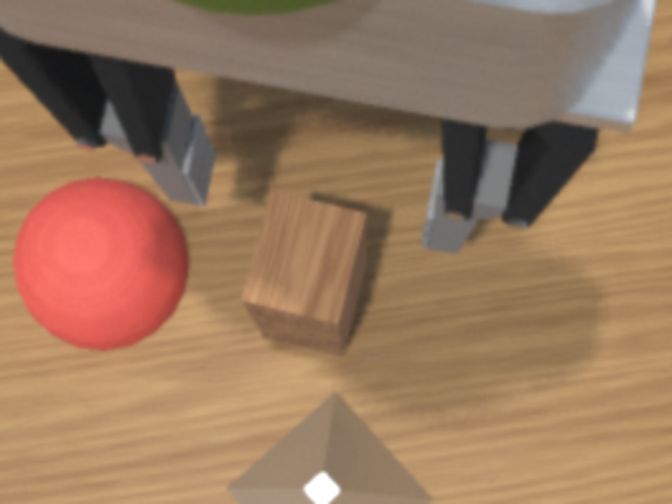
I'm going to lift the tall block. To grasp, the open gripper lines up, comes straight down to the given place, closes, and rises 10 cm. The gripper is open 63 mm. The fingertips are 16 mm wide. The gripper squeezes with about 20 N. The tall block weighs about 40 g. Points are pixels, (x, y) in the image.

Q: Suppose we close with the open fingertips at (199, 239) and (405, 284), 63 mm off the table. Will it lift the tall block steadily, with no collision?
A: Yes
